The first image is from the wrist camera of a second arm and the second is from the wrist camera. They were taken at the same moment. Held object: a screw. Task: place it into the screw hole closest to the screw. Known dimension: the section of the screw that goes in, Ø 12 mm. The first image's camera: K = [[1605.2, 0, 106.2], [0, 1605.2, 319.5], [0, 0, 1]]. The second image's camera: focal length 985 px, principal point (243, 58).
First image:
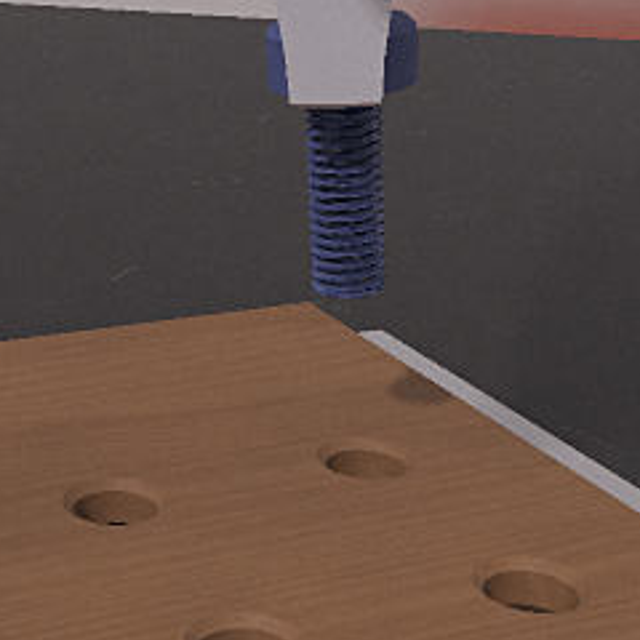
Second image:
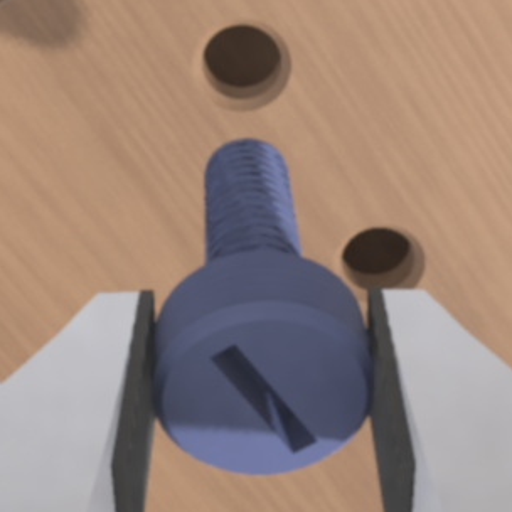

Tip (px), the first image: (348, 287)
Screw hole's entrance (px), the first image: (366, 457)
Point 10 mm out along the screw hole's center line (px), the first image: (370, 402)
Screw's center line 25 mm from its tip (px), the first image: (344, 135)
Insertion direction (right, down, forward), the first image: [-0.01, 0.94, 0.34]
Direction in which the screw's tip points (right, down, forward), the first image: [0.08, 0.93, 0.36]
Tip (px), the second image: (245, 173)
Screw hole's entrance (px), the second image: (241, 65)
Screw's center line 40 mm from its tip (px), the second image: (263, 379)
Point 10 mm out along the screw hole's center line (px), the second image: (241, 88)
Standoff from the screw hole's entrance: 29.8 mm
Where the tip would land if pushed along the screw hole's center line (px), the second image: (245, 92)
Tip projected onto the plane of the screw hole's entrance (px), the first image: (337, 456)
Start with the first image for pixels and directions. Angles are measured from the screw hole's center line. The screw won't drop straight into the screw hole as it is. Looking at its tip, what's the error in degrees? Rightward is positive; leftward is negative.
+5°
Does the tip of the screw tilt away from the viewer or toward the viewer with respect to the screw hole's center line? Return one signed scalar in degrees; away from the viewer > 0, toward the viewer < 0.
+2
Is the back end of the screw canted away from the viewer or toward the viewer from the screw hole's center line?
Toward
